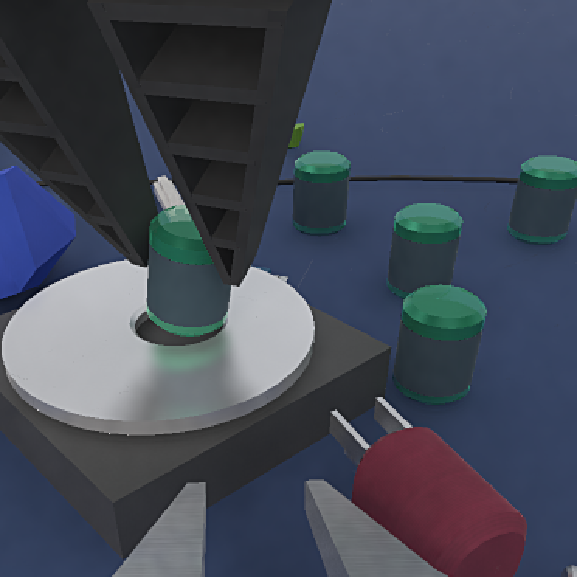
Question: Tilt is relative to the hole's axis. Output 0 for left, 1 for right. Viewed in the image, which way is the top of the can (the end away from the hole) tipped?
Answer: 1
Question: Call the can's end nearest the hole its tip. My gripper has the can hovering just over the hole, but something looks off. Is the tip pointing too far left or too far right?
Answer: Too far left.
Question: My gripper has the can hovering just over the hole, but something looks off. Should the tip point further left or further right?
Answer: Further right.
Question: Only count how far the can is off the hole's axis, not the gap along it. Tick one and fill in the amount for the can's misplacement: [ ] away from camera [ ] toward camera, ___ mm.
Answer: Toward camera, 3.6 mm
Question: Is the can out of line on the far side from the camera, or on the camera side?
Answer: On the camera side, 3.6 mm.
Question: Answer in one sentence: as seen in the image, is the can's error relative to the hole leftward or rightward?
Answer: Its error is rightward.
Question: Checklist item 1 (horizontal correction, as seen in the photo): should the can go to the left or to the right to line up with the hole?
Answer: Left
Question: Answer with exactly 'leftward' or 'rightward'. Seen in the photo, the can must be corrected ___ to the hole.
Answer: leftward
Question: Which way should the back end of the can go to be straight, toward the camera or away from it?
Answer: Away from the camera, by 4°.
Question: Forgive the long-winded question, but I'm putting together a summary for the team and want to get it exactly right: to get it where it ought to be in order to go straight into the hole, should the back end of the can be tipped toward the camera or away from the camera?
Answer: Away
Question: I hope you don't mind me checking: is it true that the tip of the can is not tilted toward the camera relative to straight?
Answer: Yes
